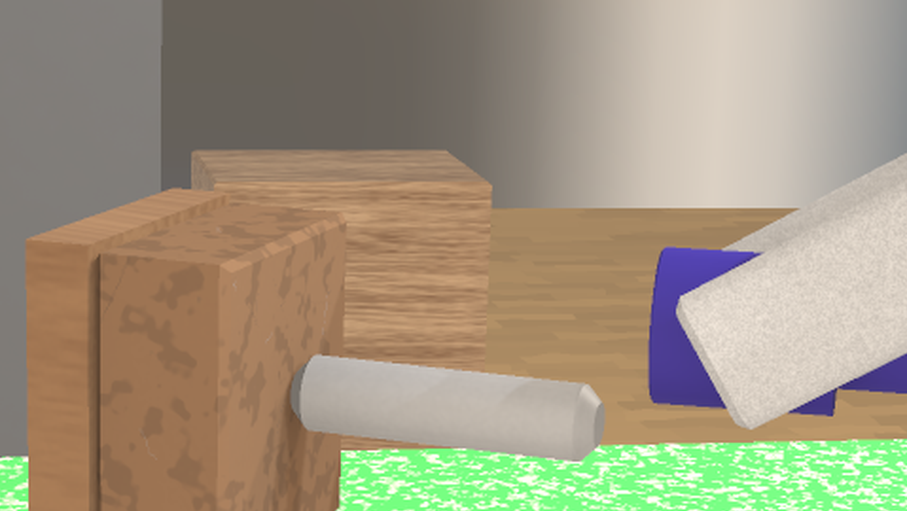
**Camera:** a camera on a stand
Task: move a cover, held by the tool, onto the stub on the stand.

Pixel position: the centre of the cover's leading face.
(657, 325)
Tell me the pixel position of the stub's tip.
(599, 424)
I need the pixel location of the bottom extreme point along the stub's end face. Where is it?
(596, 447)
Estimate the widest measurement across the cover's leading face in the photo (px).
156
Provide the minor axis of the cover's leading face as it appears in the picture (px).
16
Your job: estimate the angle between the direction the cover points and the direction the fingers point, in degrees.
31
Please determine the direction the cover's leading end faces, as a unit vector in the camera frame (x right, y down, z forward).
[-0.98, -0.08, 0.19]
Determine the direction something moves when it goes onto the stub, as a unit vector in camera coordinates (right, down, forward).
[-0.95, -0.12, 0.30]
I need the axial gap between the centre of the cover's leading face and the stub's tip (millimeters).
6
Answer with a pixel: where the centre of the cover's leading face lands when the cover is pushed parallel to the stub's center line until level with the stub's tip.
(603, 319)
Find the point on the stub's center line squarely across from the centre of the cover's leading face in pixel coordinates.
(653, 431)
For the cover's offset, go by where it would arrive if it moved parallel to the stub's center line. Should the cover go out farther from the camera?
Yes
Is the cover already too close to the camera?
Yes
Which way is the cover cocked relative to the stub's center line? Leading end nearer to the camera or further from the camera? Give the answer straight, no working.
nearer
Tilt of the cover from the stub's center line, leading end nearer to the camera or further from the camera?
nearer
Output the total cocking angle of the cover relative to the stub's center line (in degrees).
7
